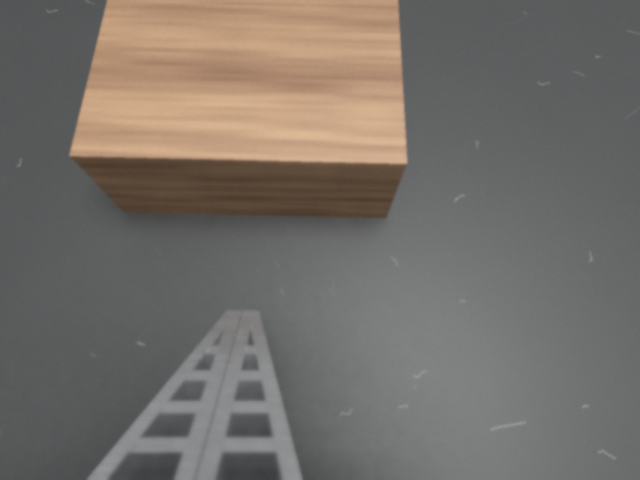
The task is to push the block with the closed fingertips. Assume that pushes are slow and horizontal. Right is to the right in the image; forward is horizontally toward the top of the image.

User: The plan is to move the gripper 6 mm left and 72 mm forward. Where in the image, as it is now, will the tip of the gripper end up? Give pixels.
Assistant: (237, 104)

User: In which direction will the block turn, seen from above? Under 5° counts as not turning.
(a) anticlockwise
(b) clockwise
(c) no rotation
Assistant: b
